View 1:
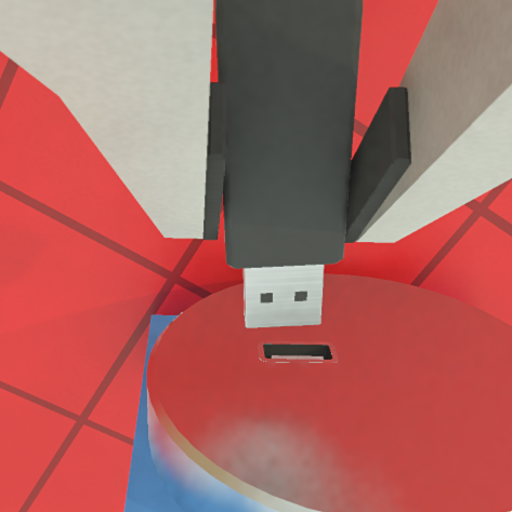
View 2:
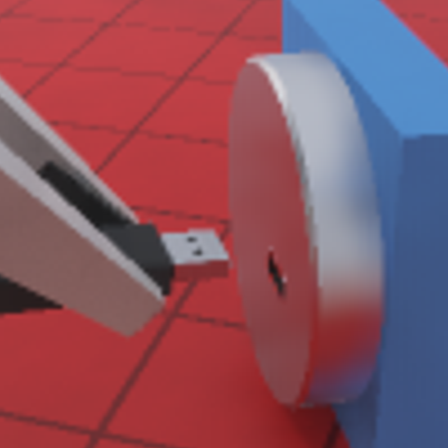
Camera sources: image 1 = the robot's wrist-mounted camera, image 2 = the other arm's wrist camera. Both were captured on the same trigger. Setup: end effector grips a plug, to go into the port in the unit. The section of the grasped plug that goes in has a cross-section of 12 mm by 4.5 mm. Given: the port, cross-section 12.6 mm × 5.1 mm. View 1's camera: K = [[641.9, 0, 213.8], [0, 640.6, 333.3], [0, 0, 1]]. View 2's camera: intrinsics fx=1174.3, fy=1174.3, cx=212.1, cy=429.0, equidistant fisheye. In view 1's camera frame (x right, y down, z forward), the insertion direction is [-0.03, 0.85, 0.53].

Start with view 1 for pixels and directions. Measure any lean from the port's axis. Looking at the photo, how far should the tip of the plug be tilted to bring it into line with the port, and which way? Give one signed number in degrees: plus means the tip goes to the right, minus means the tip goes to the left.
-4°
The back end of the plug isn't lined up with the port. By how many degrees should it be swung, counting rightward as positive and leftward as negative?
+4°
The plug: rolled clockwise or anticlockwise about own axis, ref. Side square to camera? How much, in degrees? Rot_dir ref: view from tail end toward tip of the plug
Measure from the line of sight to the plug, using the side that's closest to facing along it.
6 deg anticlockwise
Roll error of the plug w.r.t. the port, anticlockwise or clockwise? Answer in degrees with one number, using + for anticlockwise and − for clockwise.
0
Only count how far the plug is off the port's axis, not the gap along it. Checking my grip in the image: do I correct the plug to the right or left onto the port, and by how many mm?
Right, 3 mm
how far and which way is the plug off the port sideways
3 mm left
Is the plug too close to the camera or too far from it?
Too close
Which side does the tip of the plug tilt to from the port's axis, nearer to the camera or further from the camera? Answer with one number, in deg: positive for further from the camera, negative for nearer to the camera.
+5
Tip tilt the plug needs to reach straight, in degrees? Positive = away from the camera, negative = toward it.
-5°
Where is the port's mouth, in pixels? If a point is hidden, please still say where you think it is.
(297, 351)
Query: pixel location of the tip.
(281, 319)
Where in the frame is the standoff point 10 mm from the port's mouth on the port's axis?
(302, 304)
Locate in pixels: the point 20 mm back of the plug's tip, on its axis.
(283, 204)
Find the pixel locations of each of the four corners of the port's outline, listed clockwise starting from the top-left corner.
(262, 343), (328, 344), (333, 359), (264, 358)
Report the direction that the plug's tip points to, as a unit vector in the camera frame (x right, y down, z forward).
[0.05, 0.81, 0.58]
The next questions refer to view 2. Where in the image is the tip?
(221, 252)
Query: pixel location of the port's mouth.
(276, 275)
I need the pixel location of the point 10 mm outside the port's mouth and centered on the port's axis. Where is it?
(229, 280)
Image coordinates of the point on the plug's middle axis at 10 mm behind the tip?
(172, 257)
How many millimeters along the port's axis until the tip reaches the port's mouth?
13 mm
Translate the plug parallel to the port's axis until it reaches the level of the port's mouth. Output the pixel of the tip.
(283, 246)
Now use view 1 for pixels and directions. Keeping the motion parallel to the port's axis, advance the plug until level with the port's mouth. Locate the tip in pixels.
(275, 383)
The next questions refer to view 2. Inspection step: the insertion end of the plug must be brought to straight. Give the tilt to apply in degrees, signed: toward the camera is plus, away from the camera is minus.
6°
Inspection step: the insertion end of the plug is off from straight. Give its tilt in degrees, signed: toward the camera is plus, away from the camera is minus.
-6°
